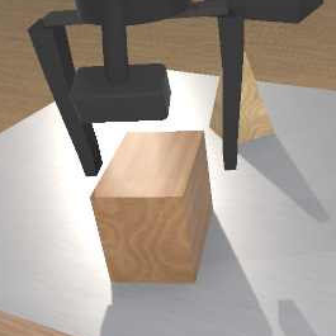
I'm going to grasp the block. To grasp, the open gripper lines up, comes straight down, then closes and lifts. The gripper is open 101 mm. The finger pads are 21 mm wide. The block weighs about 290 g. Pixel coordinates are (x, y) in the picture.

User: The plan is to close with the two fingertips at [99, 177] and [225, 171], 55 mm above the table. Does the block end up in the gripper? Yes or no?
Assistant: Yes
